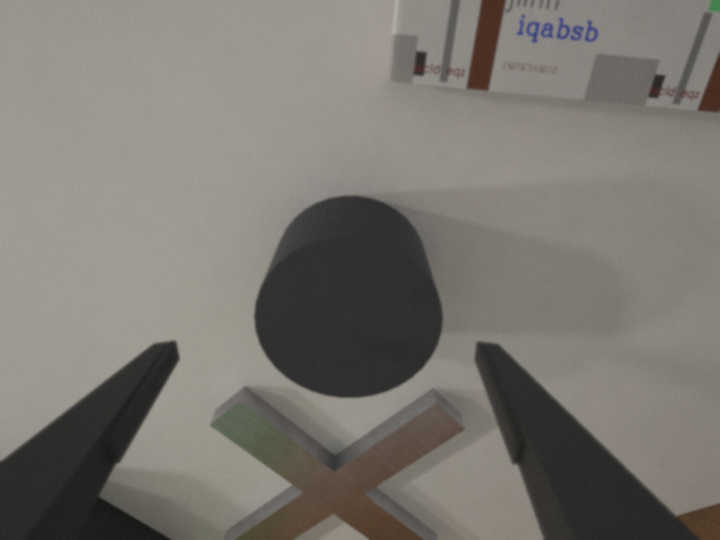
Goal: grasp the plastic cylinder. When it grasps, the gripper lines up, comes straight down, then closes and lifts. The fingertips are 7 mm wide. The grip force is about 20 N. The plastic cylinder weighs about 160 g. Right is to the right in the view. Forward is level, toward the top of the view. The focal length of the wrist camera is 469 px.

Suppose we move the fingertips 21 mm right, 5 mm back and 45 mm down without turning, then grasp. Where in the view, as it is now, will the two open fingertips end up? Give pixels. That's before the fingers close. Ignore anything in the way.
(273, 293) and (501, 294)

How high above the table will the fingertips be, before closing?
32 mm

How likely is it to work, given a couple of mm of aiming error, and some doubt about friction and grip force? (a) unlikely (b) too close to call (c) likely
a
